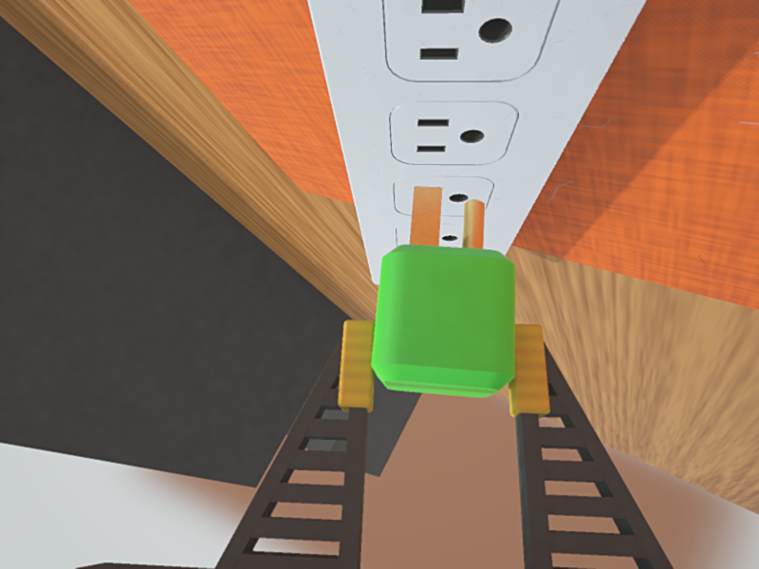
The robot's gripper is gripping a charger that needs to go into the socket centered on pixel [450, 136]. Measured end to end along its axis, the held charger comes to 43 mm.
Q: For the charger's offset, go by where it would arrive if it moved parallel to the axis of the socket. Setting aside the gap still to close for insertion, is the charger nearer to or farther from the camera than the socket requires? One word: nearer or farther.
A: nearer
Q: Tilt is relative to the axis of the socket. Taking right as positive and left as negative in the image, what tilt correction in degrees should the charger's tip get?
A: -3°
